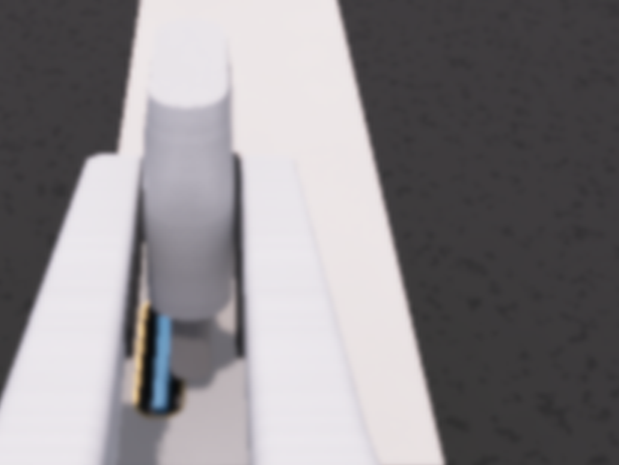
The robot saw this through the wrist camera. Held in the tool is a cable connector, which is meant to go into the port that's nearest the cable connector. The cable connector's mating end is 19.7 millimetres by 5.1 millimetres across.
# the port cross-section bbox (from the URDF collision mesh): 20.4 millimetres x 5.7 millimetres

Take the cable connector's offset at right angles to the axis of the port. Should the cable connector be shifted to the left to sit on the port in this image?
Yes

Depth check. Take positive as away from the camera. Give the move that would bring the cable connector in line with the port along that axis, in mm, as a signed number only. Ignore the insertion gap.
-2.0

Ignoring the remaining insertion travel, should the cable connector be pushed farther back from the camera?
No.

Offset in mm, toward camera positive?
-2.0 mm
